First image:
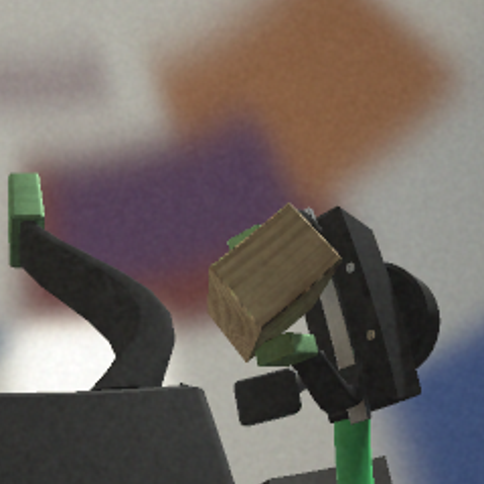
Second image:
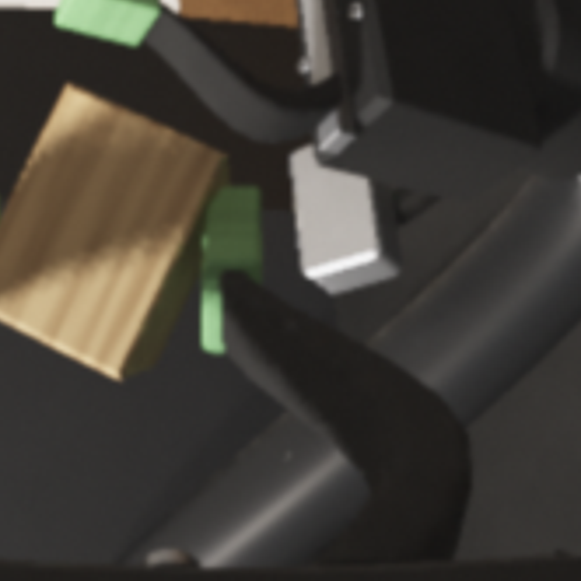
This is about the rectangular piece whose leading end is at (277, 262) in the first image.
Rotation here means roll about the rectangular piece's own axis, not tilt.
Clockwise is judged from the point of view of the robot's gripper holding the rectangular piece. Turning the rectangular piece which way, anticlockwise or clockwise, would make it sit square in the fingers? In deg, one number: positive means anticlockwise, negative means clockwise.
25
